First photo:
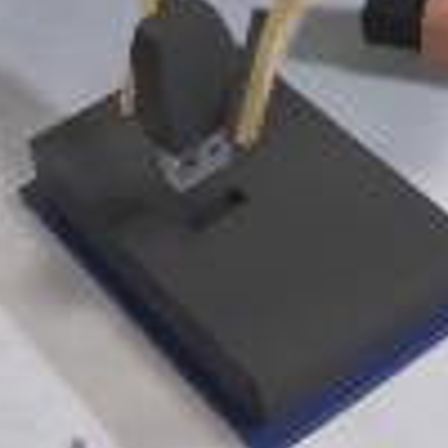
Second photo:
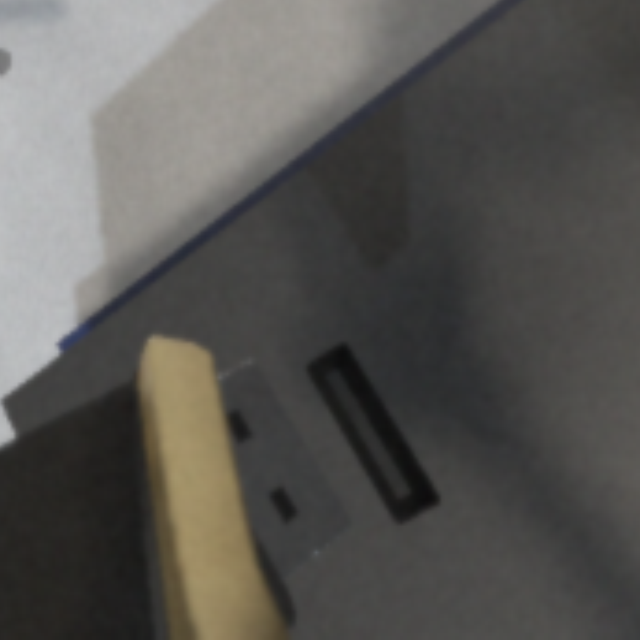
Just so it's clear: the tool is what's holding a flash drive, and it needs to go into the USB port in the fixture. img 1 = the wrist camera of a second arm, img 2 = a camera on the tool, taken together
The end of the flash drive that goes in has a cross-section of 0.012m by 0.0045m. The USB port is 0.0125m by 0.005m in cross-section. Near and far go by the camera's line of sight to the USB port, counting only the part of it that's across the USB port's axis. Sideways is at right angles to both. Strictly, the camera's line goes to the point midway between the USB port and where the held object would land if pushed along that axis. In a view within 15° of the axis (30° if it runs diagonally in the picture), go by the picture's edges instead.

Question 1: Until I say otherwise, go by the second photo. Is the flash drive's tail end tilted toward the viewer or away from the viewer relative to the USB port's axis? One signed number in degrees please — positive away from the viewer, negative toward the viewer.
+1
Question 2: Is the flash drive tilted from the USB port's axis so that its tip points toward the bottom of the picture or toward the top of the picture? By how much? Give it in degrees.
up, 1 deg
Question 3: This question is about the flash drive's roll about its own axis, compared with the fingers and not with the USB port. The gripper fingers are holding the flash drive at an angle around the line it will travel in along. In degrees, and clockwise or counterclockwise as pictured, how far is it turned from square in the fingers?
31 degrees, clockwise
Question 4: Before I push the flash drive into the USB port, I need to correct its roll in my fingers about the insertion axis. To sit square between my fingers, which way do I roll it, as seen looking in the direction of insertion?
Counterclockwise
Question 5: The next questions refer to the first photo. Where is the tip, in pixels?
[199, 171]
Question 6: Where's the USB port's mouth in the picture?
[216, 208]
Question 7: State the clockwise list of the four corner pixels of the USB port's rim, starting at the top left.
[182, 217], [234, 185], [249, 199], [197, 232]
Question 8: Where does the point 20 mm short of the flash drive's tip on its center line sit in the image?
[187, 92]
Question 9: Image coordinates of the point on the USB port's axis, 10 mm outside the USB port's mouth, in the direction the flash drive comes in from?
[209, 172]
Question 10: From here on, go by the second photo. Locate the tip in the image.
[283, 449]
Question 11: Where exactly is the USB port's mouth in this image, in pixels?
[370, 431]
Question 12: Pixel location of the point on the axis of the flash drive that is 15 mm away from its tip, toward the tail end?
[160, 530]
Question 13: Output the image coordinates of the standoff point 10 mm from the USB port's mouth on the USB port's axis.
[304, 474]
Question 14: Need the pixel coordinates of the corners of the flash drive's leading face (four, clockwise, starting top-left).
[217, 383], [254, 356], [355, 523], [313, 548]
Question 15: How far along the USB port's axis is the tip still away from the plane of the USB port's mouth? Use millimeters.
11.2 mm
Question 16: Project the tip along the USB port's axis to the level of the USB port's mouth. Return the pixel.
[358, 403]
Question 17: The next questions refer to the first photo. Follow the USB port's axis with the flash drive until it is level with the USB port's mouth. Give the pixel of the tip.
[206, 212]
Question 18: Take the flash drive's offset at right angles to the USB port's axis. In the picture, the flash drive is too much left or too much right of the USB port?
Too much left
